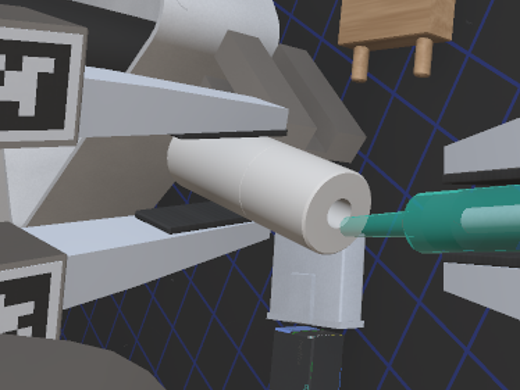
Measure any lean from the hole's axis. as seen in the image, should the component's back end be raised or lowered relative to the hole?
it should be lowered.

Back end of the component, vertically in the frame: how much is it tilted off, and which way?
17.7°, up

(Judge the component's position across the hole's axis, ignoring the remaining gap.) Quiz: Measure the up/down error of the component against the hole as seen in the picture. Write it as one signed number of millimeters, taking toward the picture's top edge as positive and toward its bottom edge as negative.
-1.6 mm

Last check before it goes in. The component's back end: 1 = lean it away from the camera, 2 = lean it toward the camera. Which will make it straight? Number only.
1

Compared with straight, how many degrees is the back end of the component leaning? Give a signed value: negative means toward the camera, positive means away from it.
-11.6°

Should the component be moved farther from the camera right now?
No

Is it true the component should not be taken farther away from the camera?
Yes
